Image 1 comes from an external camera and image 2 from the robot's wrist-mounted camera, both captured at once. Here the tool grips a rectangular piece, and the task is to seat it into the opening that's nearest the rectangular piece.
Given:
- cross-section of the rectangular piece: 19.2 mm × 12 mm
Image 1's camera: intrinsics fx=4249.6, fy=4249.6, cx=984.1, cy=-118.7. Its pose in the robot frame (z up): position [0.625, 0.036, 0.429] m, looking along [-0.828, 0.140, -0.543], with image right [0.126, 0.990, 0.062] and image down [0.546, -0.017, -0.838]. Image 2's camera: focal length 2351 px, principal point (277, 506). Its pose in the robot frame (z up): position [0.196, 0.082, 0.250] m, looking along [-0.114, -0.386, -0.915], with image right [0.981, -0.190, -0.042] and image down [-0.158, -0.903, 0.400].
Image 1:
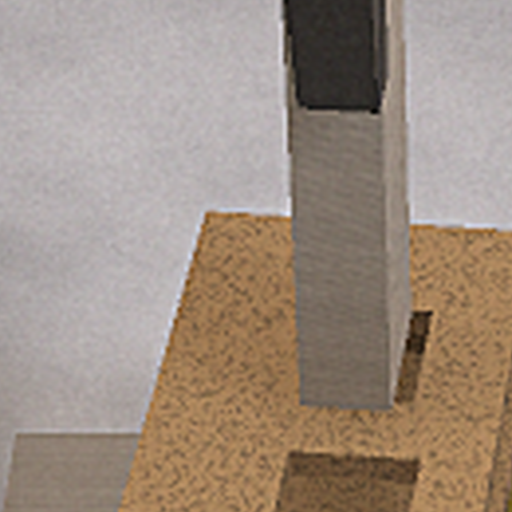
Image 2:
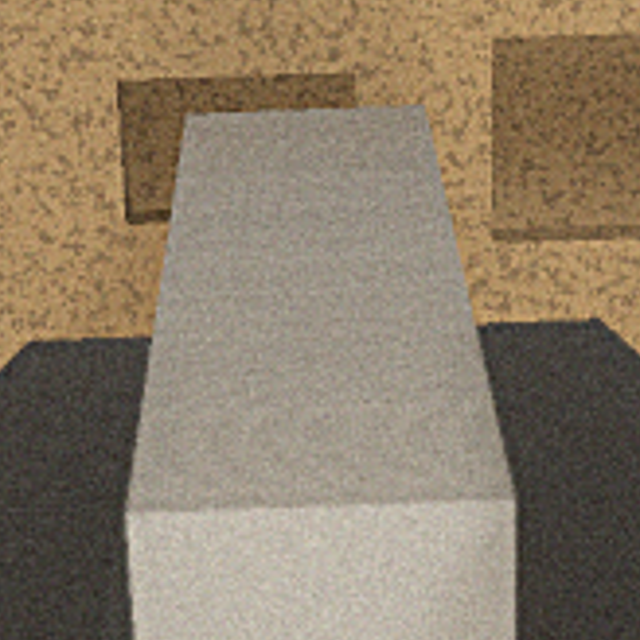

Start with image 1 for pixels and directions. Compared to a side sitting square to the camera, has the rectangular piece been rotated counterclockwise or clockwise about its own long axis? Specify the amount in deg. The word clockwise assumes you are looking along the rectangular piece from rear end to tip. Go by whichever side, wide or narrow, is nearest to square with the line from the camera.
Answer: Clockwise, 9.6°

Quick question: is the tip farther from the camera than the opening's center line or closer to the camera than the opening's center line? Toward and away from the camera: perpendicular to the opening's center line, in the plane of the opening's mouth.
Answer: Closer

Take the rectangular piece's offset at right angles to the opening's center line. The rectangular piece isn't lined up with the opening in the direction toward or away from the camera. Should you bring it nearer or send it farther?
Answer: Farther

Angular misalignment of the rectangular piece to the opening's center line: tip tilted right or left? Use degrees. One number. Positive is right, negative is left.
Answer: 0.5

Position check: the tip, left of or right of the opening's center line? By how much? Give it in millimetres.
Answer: Left, 2.8 mm

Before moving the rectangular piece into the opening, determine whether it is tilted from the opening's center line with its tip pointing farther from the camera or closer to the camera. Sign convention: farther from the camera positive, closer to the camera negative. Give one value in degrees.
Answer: 2.2
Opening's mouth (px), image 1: (377, 354)
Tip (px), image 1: (356, 360)
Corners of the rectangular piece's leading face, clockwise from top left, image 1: (322, 310), (411, 315), (391, 411), (299, 406)
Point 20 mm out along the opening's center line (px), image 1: (375, 236)
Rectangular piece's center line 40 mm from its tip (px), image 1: (348, 125)
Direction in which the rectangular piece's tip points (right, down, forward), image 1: [-0.06, 0.82, 0.58]
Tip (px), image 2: (308, 181)
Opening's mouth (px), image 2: (238, 149)
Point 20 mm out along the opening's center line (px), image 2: (223, 218)
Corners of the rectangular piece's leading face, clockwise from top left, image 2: (186, 114), (424, 104), (427, 247), (194, 256)
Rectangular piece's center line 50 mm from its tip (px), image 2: (316, 401)
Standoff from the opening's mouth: 3.5 mm
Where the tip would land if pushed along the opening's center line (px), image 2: (309, 170)
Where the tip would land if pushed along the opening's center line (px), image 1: (356, 380)

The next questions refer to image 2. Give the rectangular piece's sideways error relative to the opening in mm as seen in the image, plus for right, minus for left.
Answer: +6.1 mm

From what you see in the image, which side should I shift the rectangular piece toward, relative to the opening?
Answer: The left
